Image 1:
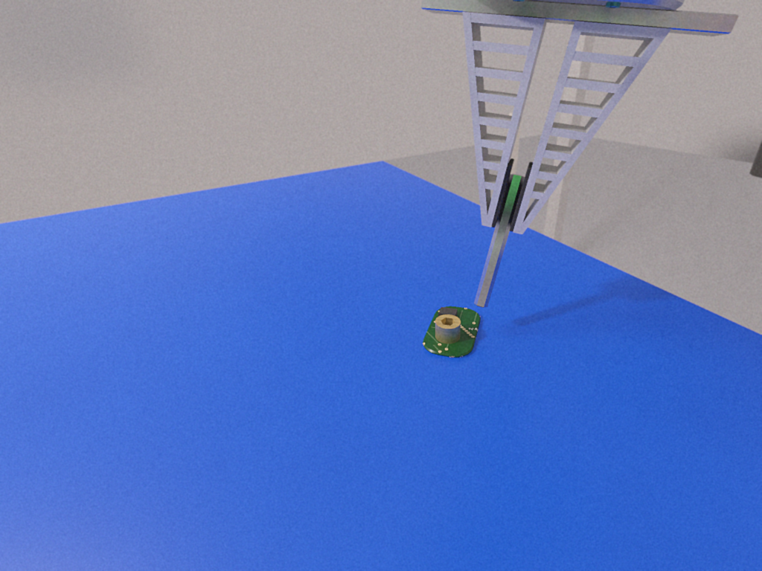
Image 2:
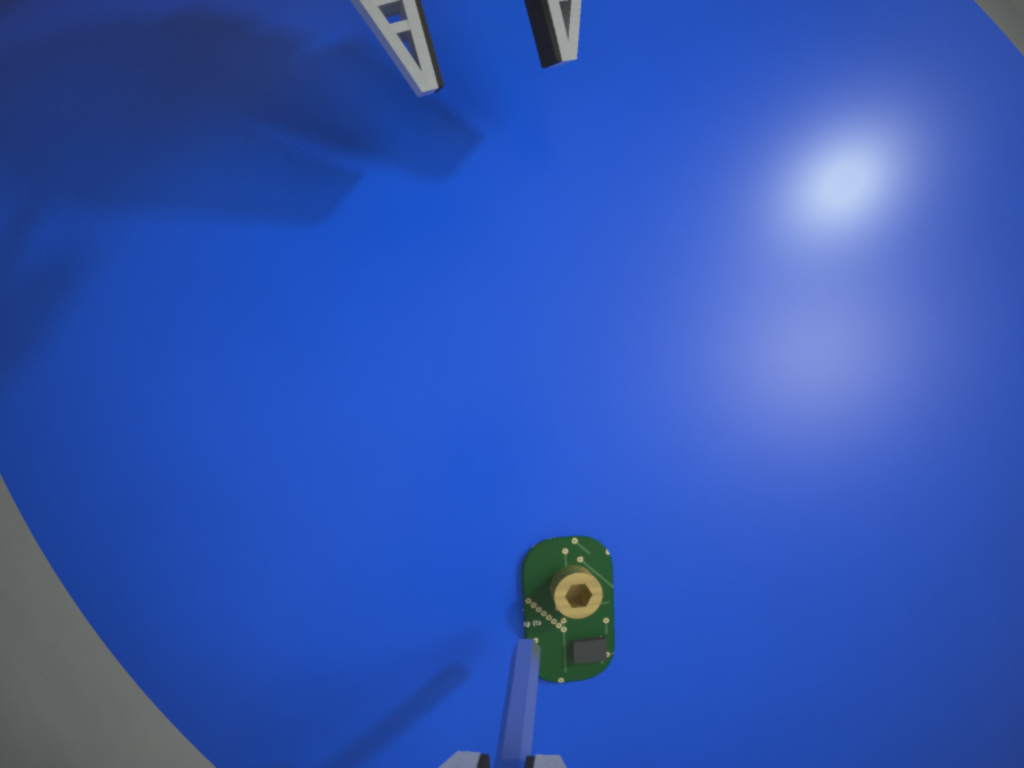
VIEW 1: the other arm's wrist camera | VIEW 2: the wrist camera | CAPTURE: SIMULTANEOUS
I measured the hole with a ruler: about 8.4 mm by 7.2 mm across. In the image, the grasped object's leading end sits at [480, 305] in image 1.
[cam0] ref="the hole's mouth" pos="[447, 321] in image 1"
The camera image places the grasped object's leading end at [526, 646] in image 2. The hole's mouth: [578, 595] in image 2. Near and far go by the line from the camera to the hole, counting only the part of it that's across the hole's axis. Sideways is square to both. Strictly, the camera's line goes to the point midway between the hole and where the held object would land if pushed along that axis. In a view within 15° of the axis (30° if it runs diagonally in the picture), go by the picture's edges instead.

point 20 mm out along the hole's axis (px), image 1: [448, 291]
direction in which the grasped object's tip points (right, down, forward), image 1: [-0.21, 0.95, 0.23]
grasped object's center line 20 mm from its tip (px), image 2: [520, 696]
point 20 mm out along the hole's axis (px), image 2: [592, 616]
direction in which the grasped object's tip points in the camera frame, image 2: [0.10, -0.23, 0.97]
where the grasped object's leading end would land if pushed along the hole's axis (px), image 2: [525, 639]
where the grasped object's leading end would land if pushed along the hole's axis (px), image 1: [480, 313]
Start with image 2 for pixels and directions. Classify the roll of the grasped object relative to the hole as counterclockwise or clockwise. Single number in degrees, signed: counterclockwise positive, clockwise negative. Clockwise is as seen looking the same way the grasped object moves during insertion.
0
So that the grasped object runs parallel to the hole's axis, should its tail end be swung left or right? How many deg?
right, 15°
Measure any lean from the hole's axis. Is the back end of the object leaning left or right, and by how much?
Left, 15°
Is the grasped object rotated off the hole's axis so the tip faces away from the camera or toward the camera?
toward
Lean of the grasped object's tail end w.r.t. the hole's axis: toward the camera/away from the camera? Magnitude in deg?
away, 17°
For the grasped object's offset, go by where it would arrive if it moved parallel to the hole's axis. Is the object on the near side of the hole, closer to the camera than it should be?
No
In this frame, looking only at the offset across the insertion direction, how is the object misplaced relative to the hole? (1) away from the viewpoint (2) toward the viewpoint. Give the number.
1
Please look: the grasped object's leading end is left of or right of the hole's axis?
left
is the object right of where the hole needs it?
no
